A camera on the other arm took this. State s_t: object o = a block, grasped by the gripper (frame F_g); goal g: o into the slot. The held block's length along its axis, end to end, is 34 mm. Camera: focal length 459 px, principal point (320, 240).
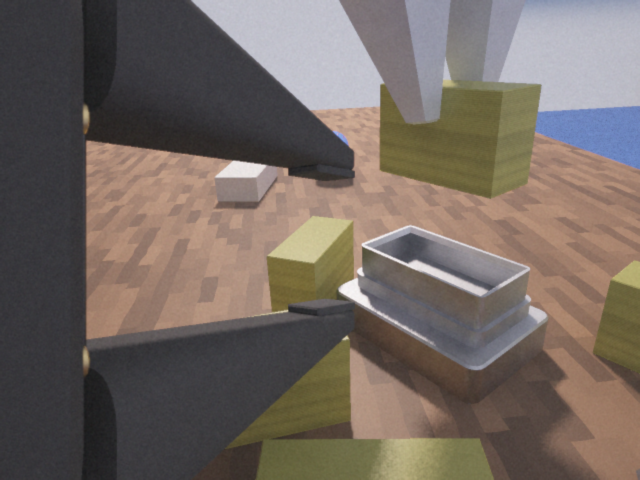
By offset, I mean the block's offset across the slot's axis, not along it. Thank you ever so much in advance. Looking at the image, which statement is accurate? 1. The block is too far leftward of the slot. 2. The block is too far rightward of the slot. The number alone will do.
2

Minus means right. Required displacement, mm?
0.8 mm
